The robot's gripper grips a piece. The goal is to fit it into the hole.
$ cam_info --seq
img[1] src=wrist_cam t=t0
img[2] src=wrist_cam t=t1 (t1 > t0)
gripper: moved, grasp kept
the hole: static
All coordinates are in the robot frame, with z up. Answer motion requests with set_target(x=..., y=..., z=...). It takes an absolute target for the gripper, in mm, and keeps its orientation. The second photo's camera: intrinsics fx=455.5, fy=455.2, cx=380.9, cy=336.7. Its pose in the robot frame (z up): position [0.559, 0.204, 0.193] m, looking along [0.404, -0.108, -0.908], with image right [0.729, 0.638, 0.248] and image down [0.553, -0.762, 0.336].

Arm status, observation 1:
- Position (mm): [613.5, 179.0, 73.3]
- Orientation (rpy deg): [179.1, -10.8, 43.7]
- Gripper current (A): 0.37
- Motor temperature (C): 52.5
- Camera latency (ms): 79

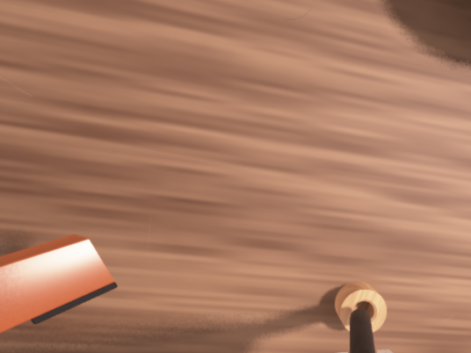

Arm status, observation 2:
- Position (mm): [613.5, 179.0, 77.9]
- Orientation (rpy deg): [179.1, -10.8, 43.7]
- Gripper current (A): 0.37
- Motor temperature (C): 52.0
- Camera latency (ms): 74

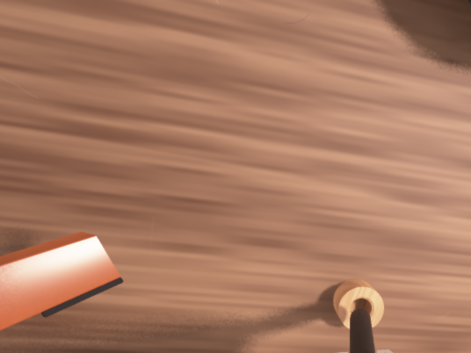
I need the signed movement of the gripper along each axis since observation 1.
[0.0, 0.0, 4.6]

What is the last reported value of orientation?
[179.1, -10.8, 43.7]

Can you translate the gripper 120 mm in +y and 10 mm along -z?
set_target(x=613.5, y=299.0, z=67.9)
